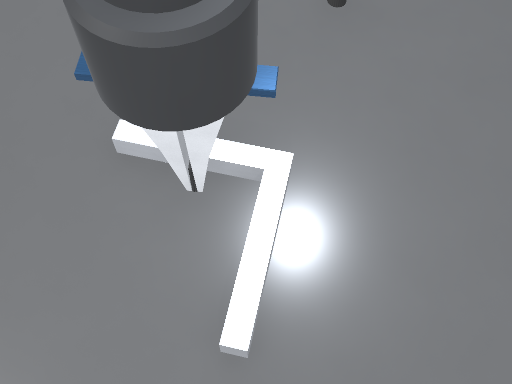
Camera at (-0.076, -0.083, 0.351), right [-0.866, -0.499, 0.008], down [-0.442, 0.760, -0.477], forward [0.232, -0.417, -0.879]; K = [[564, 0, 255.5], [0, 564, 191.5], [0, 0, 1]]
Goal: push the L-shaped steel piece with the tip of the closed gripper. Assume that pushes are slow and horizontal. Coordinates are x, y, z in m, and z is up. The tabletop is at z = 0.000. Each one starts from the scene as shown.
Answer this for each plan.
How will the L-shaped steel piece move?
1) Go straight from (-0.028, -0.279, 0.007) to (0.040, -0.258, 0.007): It slides, and turns counterclockwise by about 25° (seen from above).
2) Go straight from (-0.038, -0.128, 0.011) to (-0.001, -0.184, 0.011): It slides along with almost no turn.
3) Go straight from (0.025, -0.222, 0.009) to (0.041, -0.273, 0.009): It slides along with almost no turn.
